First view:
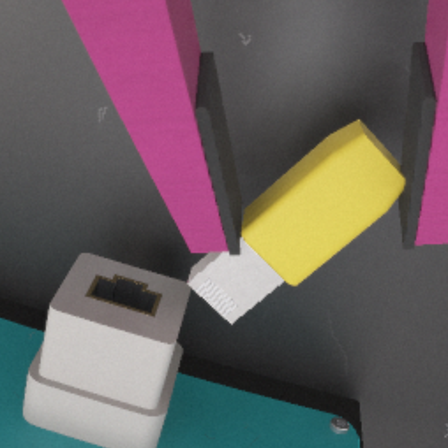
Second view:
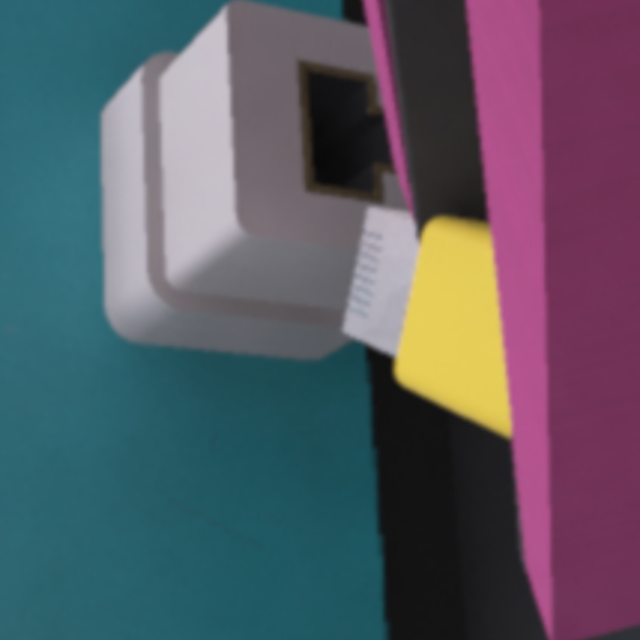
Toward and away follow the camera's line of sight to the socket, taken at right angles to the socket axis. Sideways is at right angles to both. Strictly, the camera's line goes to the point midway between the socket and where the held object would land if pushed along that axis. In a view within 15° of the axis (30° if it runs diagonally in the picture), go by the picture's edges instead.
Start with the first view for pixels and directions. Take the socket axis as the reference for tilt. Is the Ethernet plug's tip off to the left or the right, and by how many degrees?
The left, 30.0°

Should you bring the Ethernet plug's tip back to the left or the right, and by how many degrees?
The right, 30.0°

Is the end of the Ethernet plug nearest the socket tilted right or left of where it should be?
left

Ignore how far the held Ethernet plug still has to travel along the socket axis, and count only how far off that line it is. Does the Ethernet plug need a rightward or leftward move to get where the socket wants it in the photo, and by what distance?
Leftward, 16 mm

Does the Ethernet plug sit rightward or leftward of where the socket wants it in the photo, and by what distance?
Rightward, 16 mm
